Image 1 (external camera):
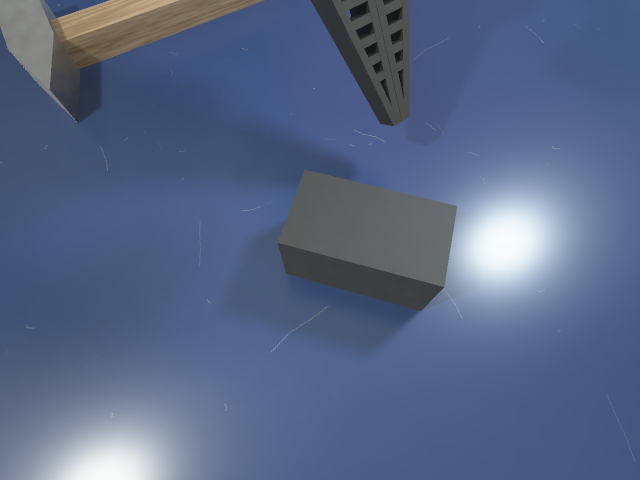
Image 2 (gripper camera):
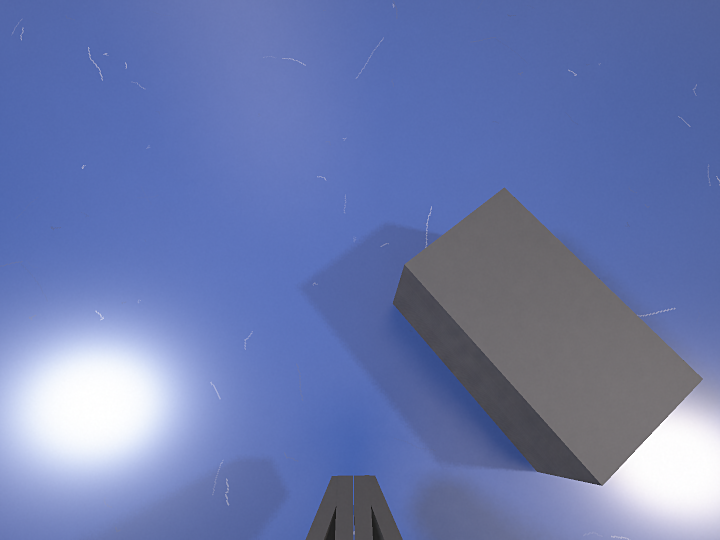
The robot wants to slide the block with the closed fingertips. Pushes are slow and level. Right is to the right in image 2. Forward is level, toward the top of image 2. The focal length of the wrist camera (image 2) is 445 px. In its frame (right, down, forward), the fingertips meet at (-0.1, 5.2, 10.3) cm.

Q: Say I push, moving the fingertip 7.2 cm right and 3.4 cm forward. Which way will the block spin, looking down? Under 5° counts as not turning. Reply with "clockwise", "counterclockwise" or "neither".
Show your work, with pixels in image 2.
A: The push goes from (353, 495) to (632, 348).
In image 2, it goes mostly right.
The center of mass is at (521, 334). Projected to the push's height, it's at (537, 325).
The push's line passes below the center of mass.
Pushing right, below the center of mass, turns it counterclockwise.
Answer: counterclockwise

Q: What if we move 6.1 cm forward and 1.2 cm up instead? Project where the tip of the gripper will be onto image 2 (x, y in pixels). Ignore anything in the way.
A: (354, 233)
